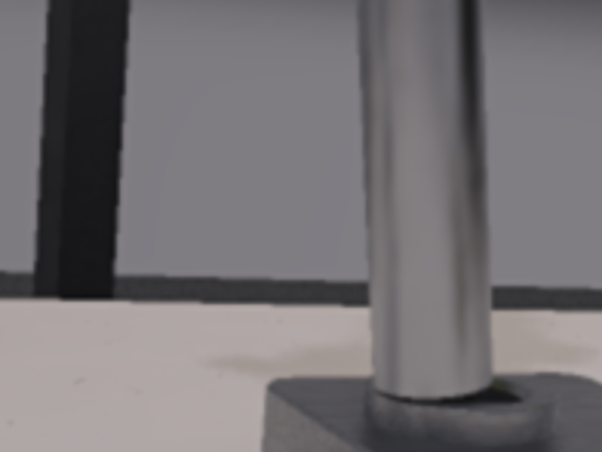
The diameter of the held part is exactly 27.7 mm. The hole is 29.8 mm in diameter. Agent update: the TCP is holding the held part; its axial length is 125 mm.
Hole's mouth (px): (462, 388)
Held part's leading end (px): (433, 380)
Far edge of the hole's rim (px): (462, 375)
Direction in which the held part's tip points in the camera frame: [0.02, 0.98, 0.21]
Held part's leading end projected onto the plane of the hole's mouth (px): (432, 392)

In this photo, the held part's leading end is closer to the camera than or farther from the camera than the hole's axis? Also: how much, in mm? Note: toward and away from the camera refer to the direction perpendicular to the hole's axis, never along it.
Unclear from this view: probably between 11.0 mm closer and 4.0 mm farther. A closer look or another angle would help.

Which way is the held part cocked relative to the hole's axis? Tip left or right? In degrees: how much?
Right, 7 deg

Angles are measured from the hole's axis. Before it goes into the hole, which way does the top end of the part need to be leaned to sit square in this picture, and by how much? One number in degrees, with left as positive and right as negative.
-7°

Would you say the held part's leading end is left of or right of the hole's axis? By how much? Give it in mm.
Left, 6.9 mm

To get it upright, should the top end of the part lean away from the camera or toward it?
away

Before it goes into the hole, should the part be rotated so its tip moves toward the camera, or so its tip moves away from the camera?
It should be rotated so its tip moves toward the camera.
